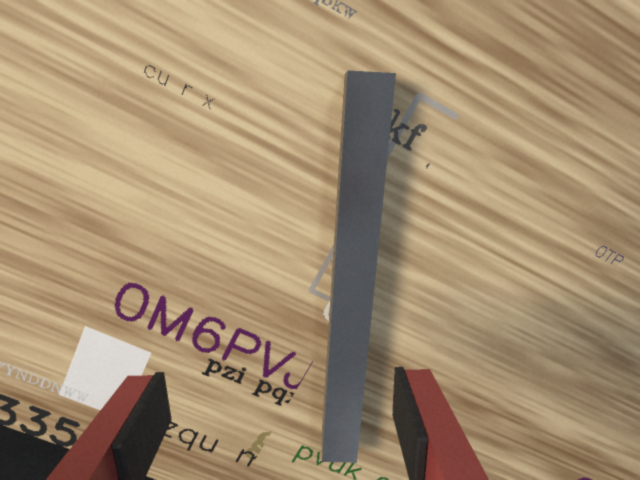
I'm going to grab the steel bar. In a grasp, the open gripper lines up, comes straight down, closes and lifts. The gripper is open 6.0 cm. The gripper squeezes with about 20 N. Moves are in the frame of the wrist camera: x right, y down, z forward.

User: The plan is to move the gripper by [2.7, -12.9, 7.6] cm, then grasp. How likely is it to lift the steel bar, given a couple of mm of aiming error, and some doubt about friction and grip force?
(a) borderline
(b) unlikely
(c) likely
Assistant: b

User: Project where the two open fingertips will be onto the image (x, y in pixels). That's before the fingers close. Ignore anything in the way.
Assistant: [290, 49] and [421, 47]

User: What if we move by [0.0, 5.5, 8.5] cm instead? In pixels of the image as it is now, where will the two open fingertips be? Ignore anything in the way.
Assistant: [235, 441] and [360, 438]

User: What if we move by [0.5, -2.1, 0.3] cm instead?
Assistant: [188, 316] and [407, 311]

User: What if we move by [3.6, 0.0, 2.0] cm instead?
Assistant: [307, 371] and [495, 367]
